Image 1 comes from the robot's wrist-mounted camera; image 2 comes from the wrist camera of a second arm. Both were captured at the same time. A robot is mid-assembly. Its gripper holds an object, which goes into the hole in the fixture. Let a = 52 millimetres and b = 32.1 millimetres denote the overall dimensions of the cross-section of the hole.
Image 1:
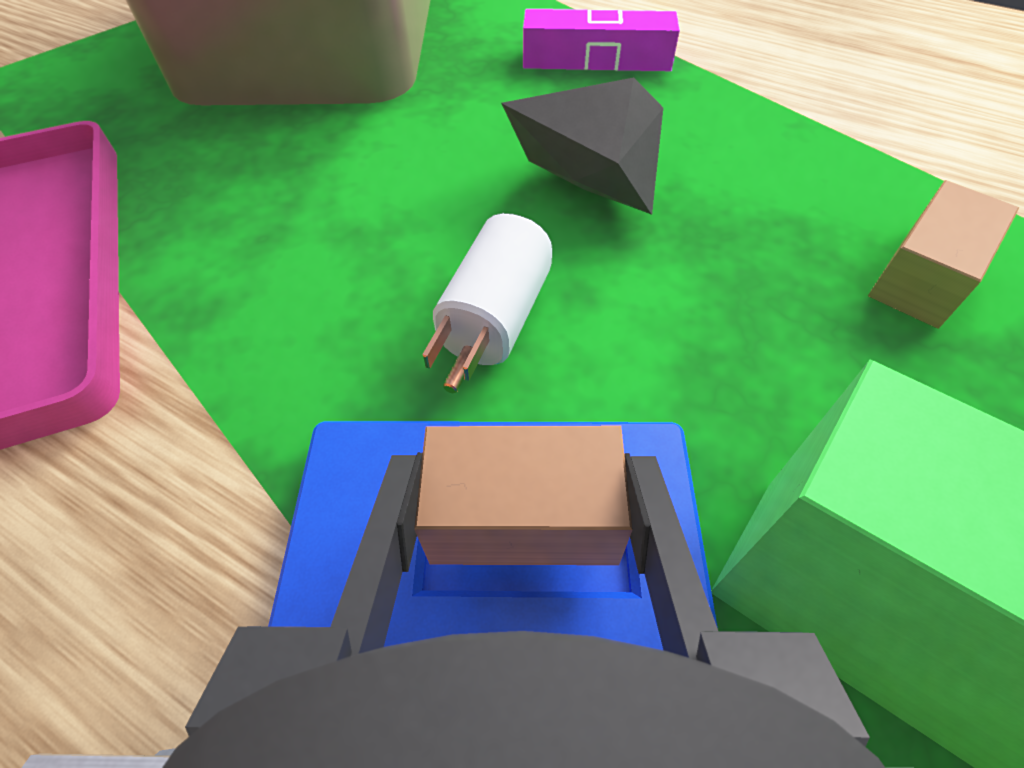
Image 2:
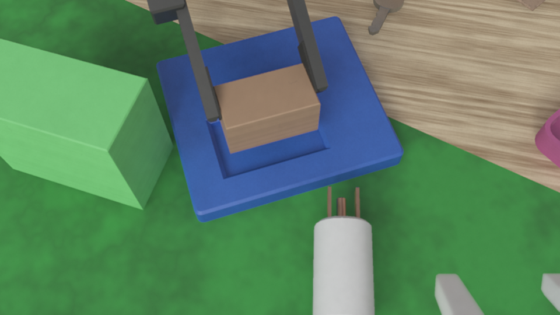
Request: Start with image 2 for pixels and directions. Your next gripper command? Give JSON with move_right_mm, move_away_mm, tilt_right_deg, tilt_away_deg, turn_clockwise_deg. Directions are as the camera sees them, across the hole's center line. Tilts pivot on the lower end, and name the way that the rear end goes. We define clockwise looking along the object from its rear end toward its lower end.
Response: {"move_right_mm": -0.3, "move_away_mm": -1.3, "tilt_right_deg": -1, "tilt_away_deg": 0, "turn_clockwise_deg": 0}
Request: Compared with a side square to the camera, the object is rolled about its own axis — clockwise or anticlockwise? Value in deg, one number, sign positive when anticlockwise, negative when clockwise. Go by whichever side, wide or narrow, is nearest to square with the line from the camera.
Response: 14.9
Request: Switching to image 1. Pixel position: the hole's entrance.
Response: [526, 526]
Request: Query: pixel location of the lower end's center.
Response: [523, 516]
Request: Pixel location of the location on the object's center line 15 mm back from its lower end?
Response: [523, 490]
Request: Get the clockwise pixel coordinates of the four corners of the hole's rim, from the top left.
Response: [432, 470], [620, 470], [632, 590], [420, 588]
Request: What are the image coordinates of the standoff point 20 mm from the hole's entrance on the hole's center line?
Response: [526, 494]
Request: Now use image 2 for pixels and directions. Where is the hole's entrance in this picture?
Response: [267, 133]
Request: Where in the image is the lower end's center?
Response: [267, 121]
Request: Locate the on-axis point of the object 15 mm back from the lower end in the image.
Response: [266, 104]
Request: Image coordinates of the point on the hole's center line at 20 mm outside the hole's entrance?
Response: [265, 112]
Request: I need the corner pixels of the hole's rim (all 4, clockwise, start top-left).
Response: [210, 121], [305, 95], [326, 145], [226, 174]
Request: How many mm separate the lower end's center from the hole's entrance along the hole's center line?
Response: 10 mm
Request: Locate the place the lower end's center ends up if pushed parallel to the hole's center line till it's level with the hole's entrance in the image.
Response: [267, 131]
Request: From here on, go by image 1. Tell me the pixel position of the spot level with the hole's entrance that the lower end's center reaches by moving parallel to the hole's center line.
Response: [523, 530]
